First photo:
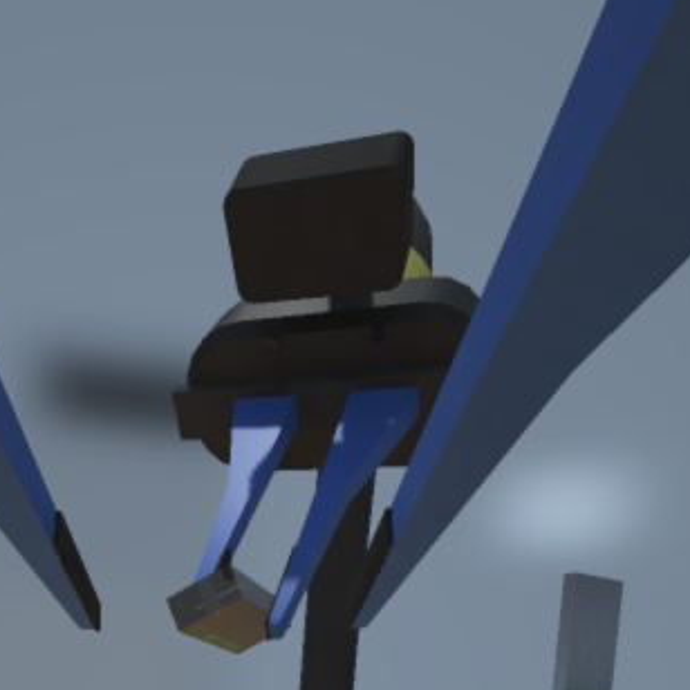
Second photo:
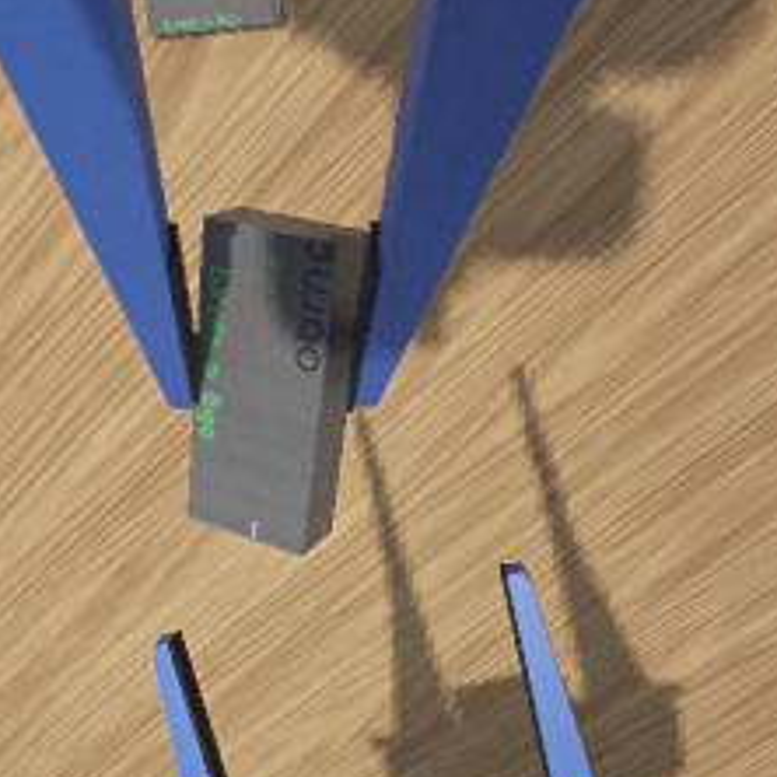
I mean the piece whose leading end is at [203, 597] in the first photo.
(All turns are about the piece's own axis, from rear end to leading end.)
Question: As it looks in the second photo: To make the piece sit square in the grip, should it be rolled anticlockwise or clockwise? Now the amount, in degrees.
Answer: 29° anticlockwise
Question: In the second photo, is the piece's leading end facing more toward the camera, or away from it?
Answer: Away
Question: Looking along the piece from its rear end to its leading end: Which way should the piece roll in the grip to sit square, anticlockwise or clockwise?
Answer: Anticlockwise
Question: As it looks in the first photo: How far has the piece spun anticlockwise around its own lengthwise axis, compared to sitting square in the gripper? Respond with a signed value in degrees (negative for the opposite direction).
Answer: +29
